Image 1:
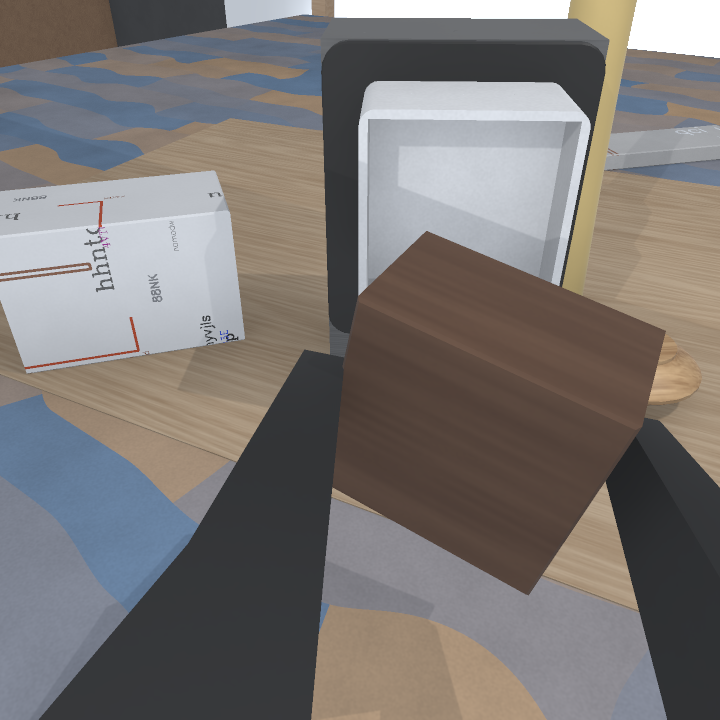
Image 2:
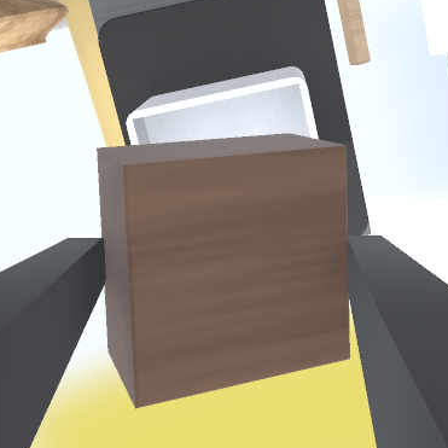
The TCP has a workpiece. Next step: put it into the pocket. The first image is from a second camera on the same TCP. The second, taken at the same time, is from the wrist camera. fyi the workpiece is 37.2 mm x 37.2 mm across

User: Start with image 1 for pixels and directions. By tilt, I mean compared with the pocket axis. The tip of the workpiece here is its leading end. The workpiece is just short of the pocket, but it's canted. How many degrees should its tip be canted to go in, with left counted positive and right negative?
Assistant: +23°
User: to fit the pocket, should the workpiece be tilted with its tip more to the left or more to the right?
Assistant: left
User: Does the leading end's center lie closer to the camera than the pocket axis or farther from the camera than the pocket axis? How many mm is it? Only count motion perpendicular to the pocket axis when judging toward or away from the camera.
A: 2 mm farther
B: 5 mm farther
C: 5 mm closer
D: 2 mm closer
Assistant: B
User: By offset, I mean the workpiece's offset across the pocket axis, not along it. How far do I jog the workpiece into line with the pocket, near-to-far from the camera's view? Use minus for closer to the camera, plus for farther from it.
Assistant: -5 mm
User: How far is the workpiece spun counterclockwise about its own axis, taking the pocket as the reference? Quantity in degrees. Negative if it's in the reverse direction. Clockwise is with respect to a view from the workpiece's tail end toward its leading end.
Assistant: -12
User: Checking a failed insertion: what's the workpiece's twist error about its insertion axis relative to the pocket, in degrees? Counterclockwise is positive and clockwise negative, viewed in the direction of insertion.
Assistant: -12°
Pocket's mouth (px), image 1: (464, 220)
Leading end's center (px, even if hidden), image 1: (500, 370)
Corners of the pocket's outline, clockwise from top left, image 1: (367, 118), (582, 121), (546, 307), (366, 302)
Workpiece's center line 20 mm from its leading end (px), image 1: (458, 443)
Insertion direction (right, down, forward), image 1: [0.06, -0.57, 0.82]
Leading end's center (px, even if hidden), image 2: (201, 237)
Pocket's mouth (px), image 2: (234, 182)
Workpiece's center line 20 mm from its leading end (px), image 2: (238, 264)
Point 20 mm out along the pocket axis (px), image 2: (229, 204)
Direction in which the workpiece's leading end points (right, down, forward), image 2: [-0.41, -0.08, 0.91]
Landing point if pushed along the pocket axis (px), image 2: (223, 169)
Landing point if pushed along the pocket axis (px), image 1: (471, 237)
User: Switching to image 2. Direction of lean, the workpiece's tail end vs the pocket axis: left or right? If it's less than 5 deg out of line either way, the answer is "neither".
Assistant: Right
